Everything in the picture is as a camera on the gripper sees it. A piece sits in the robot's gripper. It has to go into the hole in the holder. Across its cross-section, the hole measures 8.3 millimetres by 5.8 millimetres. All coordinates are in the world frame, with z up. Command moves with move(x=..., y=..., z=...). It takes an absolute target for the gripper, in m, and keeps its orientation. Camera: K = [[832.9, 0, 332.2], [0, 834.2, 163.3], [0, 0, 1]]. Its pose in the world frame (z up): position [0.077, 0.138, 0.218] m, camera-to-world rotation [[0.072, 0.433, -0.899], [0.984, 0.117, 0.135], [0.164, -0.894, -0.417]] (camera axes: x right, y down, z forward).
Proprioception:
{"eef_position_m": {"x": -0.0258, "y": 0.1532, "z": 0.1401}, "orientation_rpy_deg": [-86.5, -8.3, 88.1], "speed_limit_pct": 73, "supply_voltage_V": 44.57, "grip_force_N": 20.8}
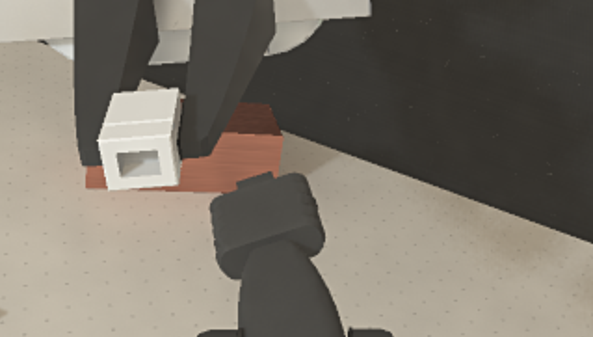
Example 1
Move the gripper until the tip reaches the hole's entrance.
move(x=-0.0330, y=0.1292, z=0.1382)

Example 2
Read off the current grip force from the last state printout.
20.8 N
